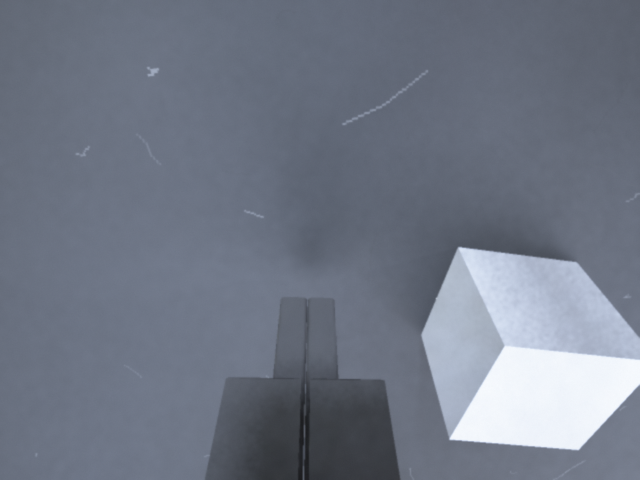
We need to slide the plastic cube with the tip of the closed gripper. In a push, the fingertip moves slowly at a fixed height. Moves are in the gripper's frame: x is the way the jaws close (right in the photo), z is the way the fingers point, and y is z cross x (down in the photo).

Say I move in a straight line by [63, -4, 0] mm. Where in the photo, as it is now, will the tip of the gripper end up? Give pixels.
[504, 304]

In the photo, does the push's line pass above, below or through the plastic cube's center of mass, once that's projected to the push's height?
Above it

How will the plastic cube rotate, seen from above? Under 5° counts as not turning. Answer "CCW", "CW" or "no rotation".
CW

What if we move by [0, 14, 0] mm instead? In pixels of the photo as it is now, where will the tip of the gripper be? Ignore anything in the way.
[306, 339]
